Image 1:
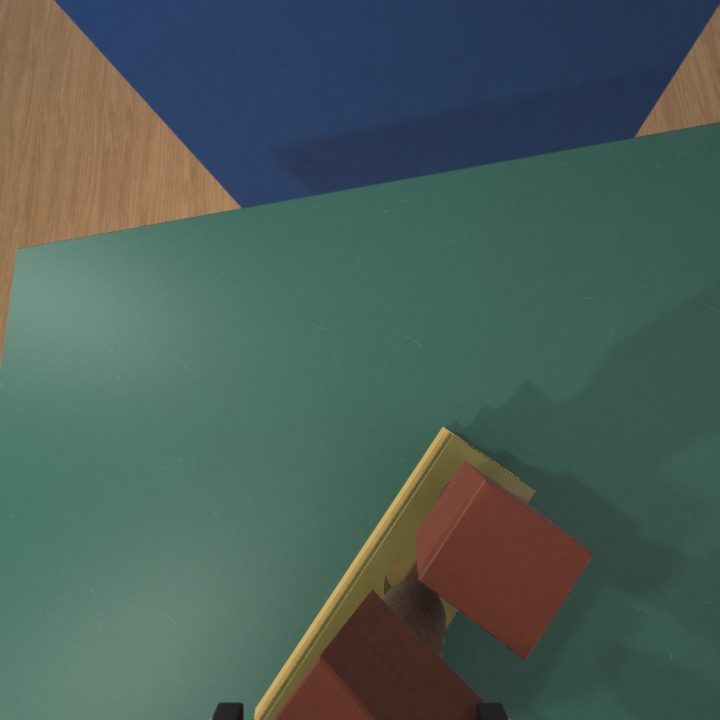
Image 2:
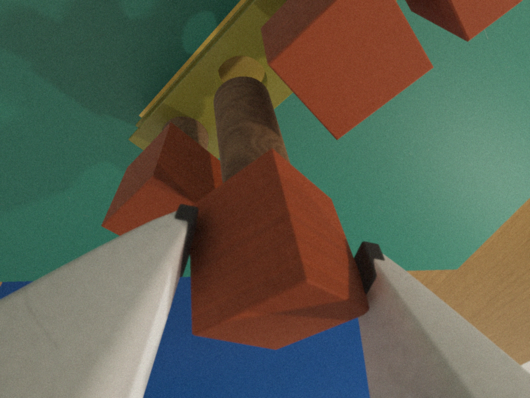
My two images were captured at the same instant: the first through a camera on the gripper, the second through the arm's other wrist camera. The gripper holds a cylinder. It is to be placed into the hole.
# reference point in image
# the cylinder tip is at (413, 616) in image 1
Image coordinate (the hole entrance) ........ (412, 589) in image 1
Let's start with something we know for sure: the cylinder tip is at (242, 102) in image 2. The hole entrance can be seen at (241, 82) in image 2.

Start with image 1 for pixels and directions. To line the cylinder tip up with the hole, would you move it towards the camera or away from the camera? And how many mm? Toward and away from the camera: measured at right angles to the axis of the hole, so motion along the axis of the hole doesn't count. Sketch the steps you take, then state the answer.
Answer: Image 1: tip at (413, 616), hole at (412, 589)
Image 2: tip at (242, 102), hole at (241, 82)
Let g be the gap along the axis, d the offset away from image 1's camera, and s the offset to the right in image 1
s ≈ 0.0 mm
In image 1 it looks 9.5 mm out along the axis: 0.4 g + 0.92 d = 9.5
In image 2 it looks 8.7 mm out along the axis: 0.36 g - 0.92 d - 0.16 s = 8.7
Solving: g = 23.9 mm, d = -0.1 mm
Answer: away, 0.1 mm
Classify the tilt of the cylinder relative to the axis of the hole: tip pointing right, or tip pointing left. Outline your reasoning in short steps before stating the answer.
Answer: Tip at (413, 616)
50 mm back along its center line: (390, 679)
If it were straight, that would be at (416, 713)
The difference has a component of 25.4 px left
At about 3.63 px/mm, that's 25.4 / 3.63 = 7.0 mm
Its rear end leans asin(7.0 / 50) = 8° that way, so its tip points right
Answer: right
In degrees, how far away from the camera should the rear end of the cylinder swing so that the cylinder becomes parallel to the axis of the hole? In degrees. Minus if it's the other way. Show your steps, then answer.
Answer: Tip at (413, 616)
50 mm back along its center line: (390, 679)
If it were straight, that would be at (416, 713)
The difference has a component of 29.6 px towards the camera
At about 3.96 px/mm, that's 29.6 / 3.96 = 7.5 mm
Its rear end leans asin(7.5 / 50) = 9° that way, so its tip points away from the camera
Answer: 9
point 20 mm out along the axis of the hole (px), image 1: (413, 611)
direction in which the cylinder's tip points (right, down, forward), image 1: [0.26, 0.26, 0.93]
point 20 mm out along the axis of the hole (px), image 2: (242, 98)
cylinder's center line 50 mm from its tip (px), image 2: (258, 182)
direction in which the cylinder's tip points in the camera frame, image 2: [-0.16, -0.76, 0.62]
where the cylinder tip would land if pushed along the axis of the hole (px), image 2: (241, 82)
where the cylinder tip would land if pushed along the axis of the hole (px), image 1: (412, 589)
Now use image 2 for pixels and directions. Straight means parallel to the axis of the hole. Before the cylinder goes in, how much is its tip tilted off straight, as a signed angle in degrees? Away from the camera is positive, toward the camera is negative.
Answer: -10°
